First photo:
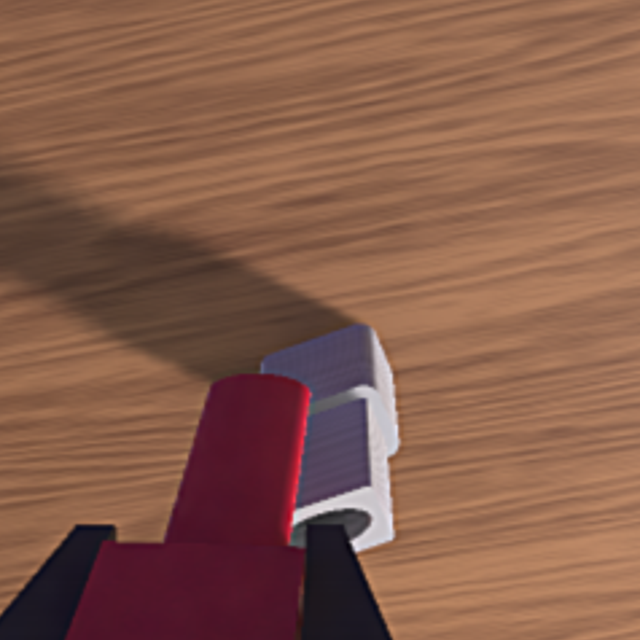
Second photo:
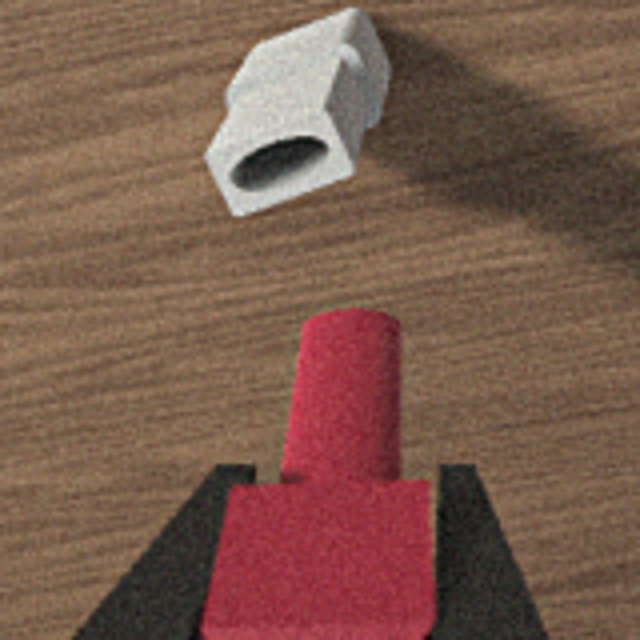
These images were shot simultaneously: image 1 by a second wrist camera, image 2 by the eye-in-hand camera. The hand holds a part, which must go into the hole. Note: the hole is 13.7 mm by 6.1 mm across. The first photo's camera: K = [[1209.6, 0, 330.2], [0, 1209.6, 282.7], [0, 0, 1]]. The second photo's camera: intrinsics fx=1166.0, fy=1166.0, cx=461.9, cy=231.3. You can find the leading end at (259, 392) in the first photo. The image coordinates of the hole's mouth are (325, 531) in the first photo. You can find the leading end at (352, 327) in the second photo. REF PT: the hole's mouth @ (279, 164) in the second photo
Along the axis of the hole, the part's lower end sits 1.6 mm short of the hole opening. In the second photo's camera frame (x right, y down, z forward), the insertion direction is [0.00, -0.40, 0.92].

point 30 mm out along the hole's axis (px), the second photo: (238, 264)
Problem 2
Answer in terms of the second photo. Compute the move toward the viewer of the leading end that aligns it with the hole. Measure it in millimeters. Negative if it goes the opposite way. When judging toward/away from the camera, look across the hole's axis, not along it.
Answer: 19
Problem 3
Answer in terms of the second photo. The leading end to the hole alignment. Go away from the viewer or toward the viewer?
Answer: toward
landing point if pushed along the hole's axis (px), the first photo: (259, 386)
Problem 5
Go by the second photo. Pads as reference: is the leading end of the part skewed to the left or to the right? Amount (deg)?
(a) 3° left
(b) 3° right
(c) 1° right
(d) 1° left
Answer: a
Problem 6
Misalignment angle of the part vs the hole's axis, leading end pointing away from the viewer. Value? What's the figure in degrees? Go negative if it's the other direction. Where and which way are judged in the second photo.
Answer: 0
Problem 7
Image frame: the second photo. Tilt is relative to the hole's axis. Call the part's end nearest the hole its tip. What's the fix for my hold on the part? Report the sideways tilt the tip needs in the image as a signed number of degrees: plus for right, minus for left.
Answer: 3°
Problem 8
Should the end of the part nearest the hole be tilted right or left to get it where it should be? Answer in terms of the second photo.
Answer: right
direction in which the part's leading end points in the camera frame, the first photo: [0.05, -0.39, 0.92]
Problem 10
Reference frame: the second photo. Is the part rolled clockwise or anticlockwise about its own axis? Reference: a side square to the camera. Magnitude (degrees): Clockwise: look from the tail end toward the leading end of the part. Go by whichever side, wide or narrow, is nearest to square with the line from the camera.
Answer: 6° anticlockwise
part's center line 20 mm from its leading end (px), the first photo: (241, 474)
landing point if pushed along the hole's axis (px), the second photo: (353, 321)
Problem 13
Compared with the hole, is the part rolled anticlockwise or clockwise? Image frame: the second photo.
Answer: clockwise
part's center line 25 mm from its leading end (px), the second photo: (344, 433)
